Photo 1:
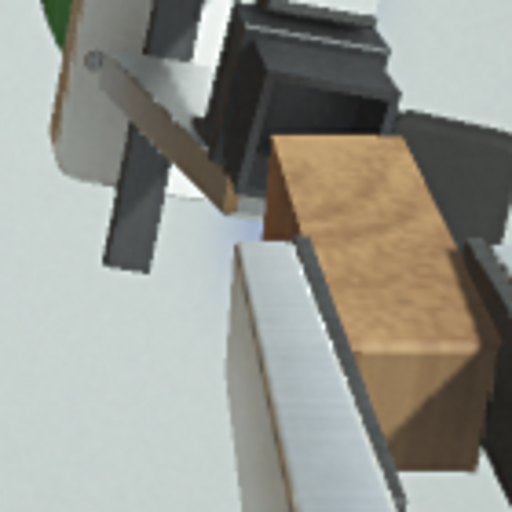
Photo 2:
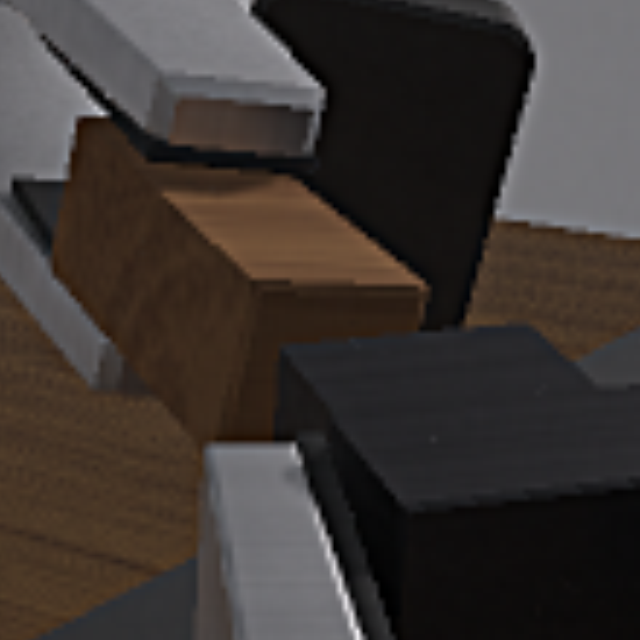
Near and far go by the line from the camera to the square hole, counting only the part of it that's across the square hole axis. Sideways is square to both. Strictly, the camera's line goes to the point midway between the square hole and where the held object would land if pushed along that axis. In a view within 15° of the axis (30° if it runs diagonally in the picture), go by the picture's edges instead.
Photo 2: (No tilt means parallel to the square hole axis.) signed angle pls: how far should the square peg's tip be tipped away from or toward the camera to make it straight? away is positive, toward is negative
-3.3°
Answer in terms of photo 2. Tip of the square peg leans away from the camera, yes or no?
Yes
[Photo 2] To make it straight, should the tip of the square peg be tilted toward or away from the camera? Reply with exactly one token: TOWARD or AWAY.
TOWARD
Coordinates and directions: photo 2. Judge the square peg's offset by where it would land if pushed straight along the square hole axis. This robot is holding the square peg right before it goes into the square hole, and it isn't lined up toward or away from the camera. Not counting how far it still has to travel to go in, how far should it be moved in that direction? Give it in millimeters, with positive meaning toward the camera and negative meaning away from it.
+2.0 mm
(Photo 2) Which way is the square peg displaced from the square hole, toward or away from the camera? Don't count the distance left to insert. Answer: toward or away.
away
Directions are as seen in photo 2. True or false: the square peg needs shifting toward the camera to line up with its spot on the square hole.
True
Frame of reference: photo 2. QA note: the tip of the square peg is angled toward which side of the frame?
Right
